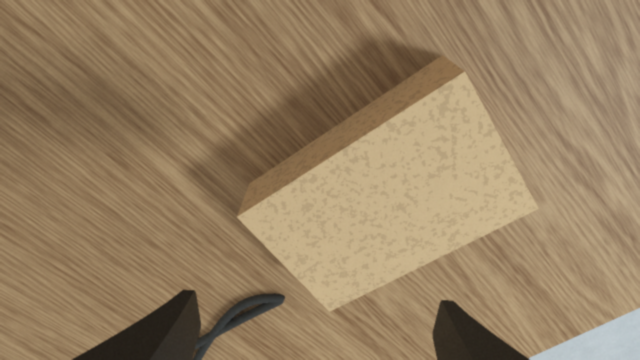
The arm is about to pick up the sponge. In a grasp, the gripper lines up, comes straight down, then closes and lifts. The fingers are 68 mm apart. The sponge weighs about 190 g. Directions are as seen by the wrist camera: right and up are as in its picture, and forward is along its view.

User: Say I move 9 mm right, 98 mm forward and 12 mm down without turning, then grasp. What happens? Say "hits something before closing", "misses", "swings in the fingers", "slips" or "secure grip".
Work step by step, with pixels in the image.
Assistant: Open fingertips: (271, 270) and (397, 275)
Their height above the table: 13 mm
Way in: clear.
The fingers overlap it by 18 mm from their tips.
They meet a corner or a slope.
That's too steep for friction to hold.
Answer: slips
